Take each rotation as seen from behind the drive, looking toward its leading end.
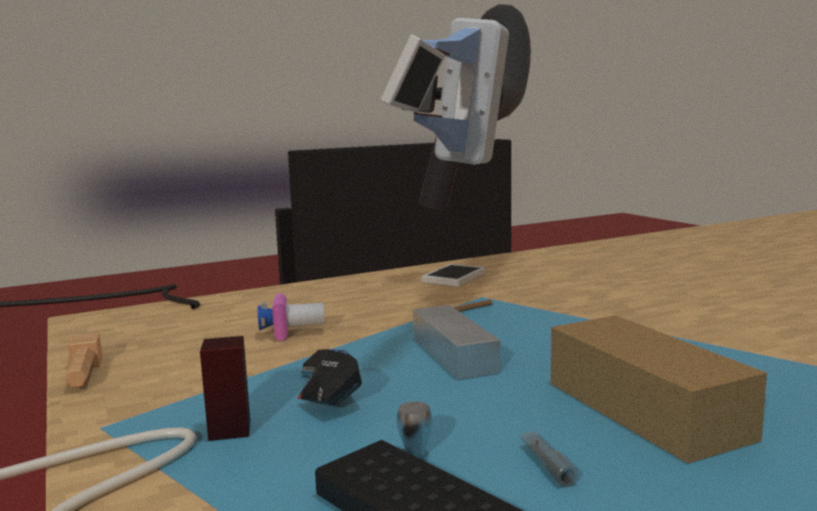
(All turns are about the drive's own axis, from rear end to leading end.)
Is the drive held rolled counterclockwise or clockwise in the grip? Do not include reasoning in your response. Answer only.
counterclockwise
